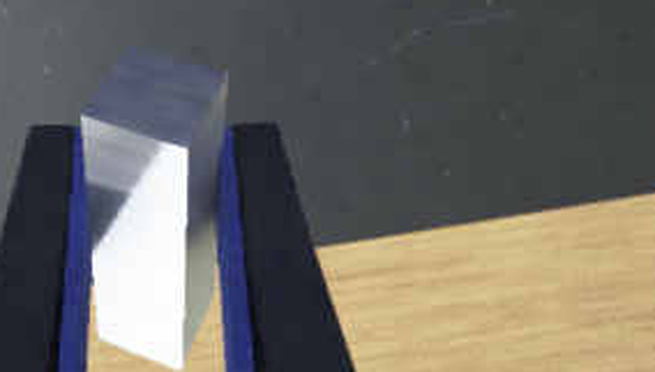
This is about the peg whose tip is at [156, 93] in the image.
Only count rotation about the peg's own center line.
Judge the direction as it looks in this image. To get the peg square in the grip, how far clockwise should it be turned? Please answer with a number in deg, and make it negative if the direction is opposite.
-24
